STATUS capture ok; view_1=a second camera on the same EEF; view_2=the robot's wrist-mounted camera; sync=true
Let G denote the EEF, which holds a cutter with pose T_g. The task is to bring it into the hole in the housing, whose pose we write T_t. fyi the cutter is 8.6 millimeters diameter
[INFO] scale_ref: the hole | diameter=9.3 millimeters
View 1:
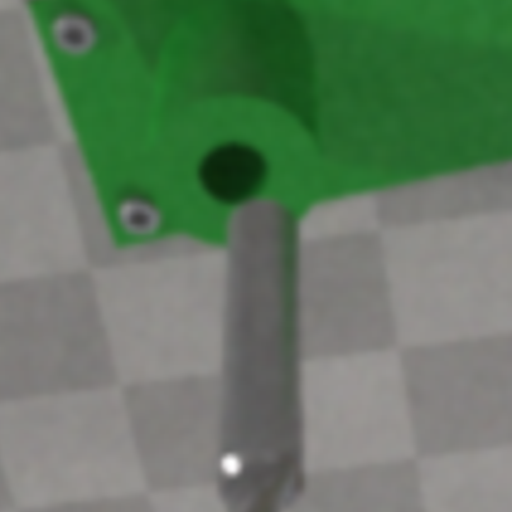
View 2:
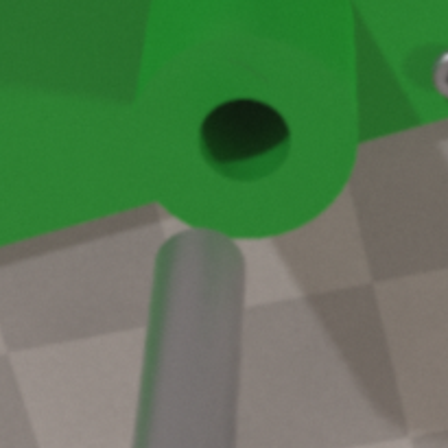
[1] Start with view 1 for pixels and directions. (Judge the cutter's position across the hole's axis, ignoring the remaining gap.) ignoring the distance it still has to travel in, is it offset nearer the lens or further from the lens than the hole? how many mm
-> nearer the lens, 4 mm

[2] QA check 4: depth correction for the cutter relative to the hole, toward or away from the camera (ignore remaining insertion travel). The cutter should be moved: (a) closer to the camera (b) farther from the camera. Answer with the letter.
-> b

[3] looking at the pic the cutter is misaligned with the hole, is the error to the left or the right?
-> to the right

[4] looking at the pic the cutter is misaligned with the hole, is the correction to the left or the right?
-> to the left

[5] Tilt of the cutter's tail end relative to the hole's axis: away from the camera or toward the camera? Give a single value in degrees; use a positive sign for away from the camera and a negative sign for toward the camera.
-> 0
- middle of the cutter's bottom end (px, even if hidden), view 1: [263, 226]
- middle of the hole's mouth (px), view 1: [233, 173]
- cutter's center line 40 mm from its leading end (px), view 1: [260, 446]
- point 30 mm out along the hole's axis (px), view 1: [228, 310]
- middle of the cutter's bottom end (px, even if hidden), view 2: [200, 264]
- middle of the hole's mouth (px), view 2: [244, 140]
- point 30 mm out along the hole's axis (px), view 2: [235, 292]
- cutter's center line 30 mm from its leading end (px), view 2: [184, 445]
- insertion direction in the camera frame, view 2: [0.00, -0.47, 0.88]
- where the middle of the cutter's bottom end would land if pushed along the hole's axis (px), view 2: [208, 174]
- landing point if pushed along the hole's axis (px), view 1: [264, 148]

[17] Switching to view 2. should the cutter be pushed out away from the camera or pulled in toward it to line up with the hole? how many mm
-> pulled in toward the camera, 4 mm

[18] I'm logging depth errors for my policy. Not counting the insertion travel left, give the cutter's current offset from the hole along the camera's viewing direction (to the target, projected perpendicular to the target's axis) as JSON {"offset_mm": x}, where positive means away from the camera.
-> {"offset_mm": 4}
